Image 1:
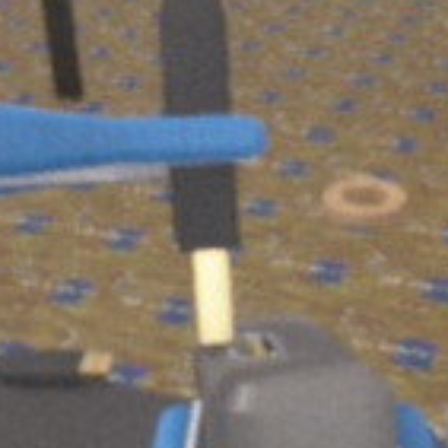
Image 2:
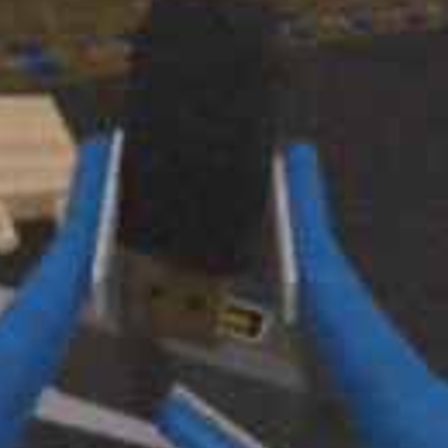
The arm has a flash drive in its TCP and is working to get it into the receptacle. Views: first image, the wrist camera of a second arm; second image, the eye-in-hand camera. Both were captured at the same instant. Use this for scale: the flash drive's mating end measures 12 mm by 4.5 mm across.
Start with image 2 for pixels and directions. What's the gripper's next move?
Shift the flash drive 0.0050 m to the right and 0.0038 m away from the viewer. Then push it straight in.
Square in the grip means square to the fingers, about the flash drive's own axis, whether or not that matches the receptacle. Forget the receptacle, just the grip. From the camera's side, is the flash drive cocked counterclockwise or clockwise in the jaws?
clockwise
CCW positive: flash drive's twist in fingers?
-16.5°
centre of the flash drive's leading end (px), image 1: x=212, y=335
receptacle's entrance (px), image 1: x=252, y=345
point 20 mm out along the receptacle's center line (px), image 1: x=242, y=190
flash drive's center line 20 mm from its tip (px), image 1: x=201, y=184
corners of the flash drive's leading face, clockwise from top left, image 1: x=192, y=329, x=224, y=326, x=234, y=342, x=199, y=345
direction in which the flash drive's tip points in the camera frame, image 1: [0.06, 0.99, 0.14]
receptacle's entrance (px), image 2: x=216, y=312
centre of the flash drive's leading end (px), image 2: x=176, y=320
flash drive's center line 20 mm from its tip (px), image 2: x=192, y=194
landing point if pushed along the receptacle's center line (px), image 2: x=175, y=326
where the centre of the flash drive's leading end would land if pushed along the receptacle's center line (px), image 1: x=212, y=342
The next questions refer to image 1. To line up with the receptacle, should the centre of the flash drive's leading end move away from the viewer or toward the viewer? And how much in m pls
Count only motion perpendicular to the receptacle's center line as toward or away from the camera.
0.0037 m toward
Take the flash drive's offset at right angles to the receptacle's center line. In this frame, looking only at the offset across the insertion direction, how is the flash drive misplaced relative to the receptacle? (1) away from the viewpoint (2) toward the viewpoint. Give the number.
1
